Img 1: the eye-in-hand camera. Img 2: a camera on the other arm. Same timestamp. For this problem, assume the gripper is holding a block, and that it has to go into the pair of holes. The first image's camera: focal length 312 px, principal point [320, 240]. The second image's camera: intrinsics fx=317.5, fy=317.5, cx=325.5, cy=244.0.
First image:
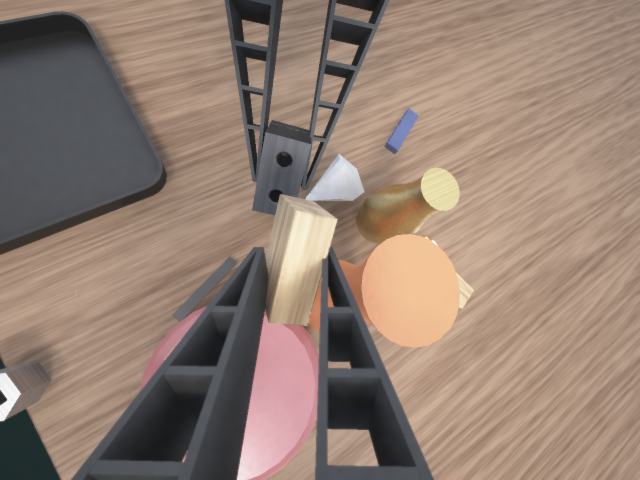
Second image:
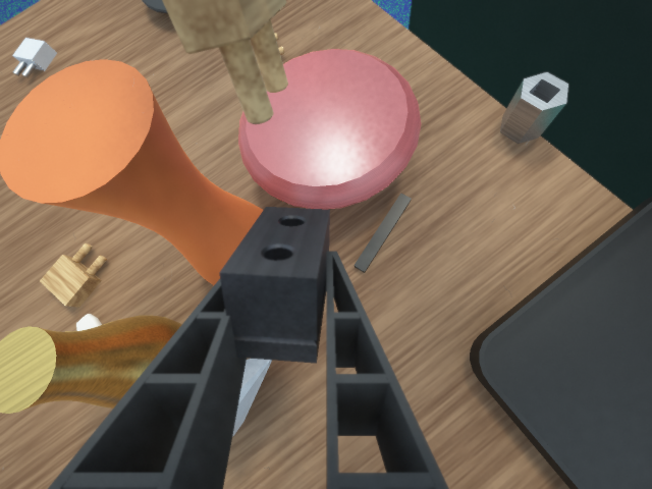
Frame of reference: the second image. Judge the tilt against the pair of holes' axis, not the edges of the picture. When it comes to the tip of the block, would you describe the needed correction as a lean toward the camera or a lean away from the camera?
Toward
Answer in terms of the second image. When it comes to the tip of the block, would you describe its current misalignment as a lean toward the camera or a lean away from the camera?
Away
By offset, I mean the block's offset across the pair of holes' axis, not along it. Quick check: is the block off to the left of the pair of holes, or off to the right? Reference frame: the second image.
It's off to the left.
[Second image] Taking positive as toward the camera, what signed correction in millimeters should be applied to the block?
+8.9 mm
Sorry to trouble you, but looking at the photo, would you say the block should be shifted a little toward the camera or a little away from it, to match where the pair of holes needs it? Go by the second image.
toward
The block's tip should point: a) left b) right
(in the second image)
a
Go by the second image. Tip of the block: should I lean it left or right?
Left.
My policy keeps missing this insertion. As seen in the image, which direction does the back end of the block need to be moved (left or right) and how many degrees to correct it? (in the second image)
Right, 15 degrees
